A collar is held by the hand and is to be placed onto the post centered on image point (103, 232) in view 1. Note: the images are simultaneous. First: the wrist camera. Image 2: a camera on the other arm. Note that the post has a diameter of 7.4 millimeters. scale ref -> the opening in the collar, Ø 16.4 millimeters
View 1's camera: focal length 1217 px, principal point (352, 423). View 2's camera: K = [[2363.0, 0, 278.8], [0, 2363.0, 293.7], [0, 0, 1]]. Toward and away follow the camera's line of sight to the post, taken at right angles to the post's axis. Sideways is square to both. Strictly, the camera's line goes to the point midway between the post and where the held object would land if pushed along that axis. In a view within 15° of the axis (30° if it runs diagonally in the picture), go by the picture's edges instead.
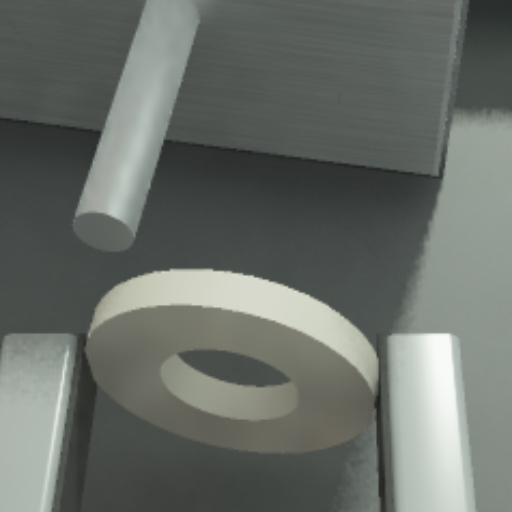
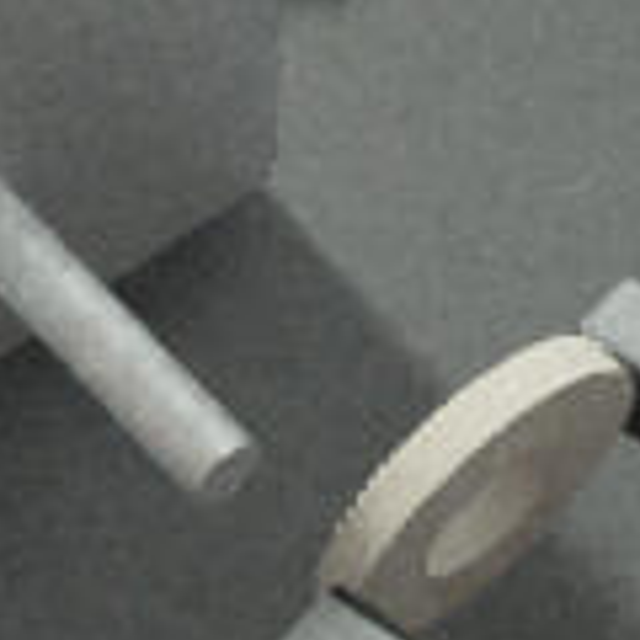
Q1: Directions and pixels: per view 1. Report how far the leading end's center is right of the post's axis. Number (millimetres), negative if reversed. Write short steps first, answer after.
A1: Leading end at (237, 352), post at (103, 232)
Gap along the axis ≈ 10.7 mm
Pushed straight on, it lands at (254, 279)
Its miss has a component of 158.5 px right
Scale that way ≈ 8.41 px/mm
Offset = 158.5 / 8.41 = 18.8 mm
Answer: 18.8

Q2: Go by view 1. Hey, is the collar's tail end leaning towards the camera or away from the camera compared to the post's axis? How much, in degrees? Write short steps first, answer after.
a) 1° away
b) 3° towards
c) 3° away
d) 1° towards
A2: If it were straight, the collar would be seen about 58° from end-on
It's seen about 61° from end-on
Its tail end leans 61 - 58 = 3° away from the camera, so its leading end points towards the camera
Answer: c
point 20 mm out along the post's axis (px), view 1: (58, 373)
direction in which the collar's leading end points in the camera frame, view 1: [0.15, -0.88, 0.45]
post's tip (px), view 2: (228, 475)
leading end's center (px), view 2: (459, 474)
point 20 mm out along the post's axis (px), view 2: (380, 634)
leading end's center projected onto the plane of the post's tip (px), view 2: (380, 397)

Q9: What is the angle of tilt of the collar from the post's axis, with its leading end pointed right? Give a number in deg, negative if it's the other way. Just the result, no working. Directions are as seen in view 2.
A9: 1

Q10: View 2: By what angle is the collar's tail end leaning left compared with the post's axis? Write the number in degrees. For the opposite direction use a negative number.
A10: 1

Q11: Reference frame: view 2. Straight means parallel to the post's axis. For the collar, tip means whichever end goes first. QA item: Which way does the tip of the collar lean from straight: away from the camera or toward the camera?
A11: The tip leans 2° toward the camera.
